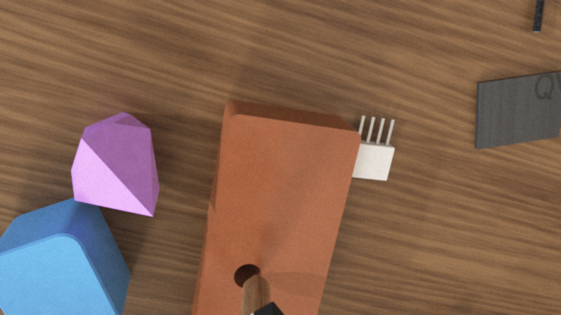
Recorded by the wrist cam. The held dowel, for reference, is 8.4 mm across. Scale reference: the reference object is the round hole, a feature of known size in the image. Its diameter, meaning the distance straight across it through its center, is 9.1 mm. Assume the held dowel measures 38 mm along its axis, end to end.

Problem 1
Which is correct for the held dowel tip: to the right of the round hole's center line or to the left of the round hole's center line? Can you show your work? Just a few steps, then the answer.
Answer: Leading end at [256, 278], round hole at [248, 276]
Gap along the axis ≈ 1.7 mm
Pushed straight in, it lands at [256, 275]
Its miss has a component of 8.2 px to the right
Scale that way ≈ 3.15 px/mm
Offset = 8.2 / 3.15 = 2.6 mm
Answer: right
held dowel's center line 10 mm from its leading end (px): [256, 298]
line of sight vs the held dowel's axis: 36°
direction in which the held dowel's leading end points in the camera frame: [-0.02, -0.38, 0.93]
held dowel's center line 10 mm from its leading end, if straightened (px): [261, 296]
